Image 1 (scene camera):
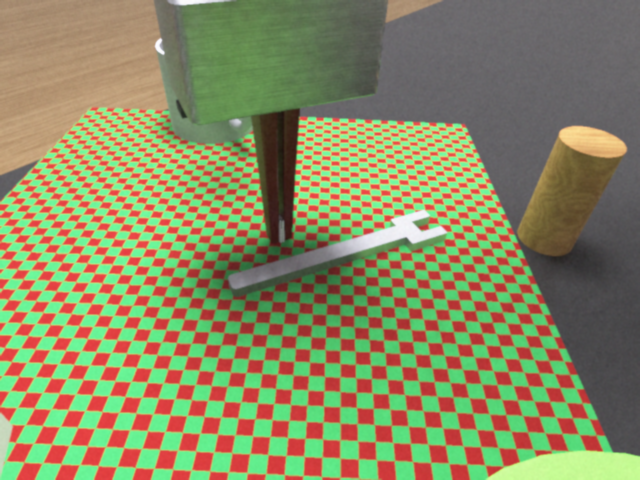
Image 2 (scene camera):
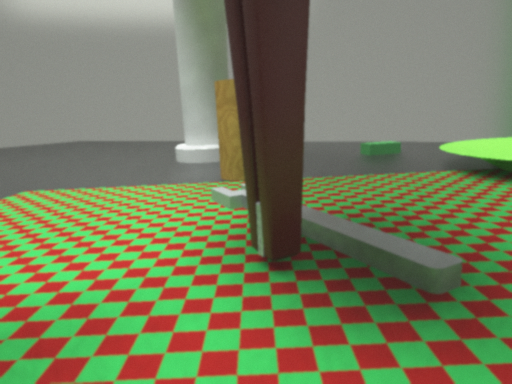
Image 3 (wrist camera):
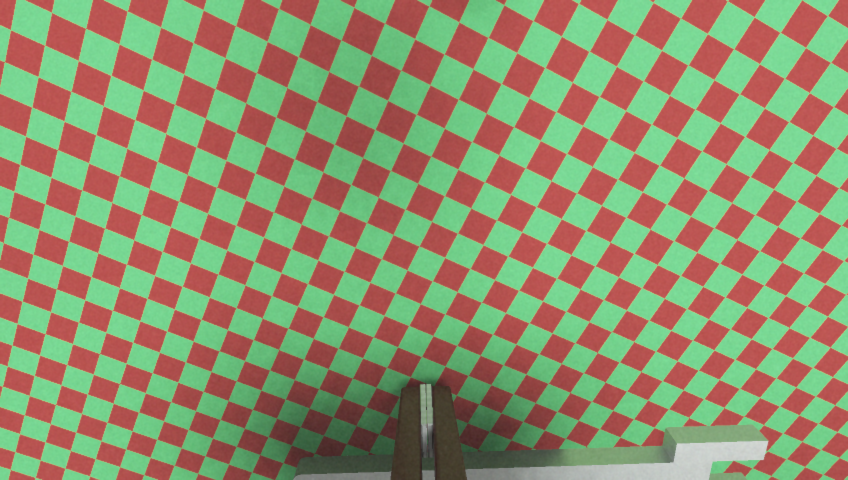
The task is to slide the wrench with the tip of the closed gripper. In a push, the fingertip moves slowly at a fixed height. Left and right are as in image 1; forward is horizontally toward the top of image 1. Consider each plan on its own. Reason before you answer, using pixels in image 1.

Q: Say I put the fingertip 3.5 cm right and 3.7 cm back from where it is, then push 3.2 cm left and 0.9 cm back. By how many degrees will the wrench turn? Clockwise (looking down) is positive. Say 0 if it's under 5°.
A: Center of mass: [350, 250]
Path: [326, 274] to [278, 282]
Looking along the push, its line passes 1.9 cm left of the center of mass.
The fingertip meets that side 80° from head-on, so it slides along it, and the force ends up near the center of mass.
Answer: 0

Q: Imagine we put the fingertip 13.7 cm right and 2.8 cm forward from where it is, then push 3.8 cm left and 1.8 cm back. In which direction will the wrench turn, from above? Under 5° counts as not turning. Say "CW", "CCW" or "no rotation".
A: Center of mass: [350, 250]
Path: [451, 218] to [408, 231]
Looking along the push, its line passes 0.1 cm right of the center of mass.
That leaves almost no lever to turn it.
Answer: no rotation

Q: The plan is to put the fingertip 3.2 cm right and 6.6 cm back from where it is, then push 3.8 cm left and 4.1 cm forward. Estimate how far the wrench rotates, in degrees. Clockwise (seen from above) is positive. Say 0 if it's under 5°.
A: Center of mass: [350, 250]
Path: [322, 306] to [268, 259]
Looking along the push, its line passes 5.2 cm left of the center of mass.
Pushing on the left turns it clockwise.
Answer: 16

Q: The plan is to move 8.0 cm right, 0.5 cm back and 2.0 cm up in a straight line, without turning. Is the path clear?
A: Path of the gripper's tip: [279, 237] to [390, 223]
Height above the table: 0.4 cm to 2.4 cm
Nothing is in the way.
Answer: Yes

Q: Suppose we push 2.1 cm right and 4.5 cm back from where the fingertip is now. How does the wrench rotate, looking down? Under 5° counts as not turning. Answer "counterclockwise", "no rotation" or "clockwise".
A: Center of mass: [350, 250]
Path: [279, 237] to [306, 281]
Looking along the push, its line passes 4.3 cm right of the center of mass.
Pushing on the right turns it counterclockwise.
Answer: counterclockwise

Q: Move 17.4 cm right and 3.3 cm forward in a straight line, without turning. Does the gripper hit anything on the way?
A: Path of the gripper's tip: [279, 237] to [494, 215]
Height above the table: 0.4 cm to 0.4 cm
After 8.1 cm, a finger hits the wrench at [395, 224].
Answer: Yes
